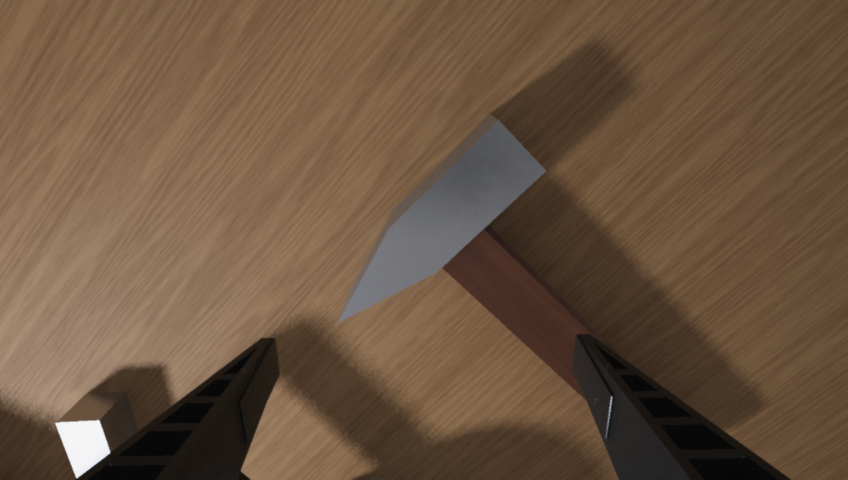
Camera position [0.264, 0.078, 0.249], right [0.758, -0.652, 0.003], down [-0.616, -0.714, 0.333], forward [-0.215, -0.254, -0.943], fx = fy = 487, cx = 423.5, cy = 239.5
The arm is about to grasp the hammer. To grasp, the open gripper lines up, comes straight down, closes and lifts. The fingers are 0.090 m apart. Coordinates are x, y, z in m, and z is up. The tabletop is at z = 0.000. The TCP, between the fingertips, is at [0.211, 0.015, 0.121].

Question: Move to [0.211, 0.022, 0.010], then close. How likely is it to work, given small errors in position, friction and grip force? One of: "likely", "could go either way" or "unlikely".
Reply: could go either way

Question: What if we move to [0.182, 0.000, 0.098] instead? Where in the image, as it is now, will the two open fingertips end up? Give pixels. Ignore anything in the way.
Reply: [269, 393] and [512, 390]

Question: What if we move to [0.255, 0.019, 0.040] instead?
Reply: [389, 191] and [594, 188]

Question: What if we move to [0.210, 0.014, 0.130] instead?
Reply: [267, 378] and [579, 374]

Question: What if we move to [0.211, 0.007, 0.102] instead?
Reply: [309, 339] and [569, 336]
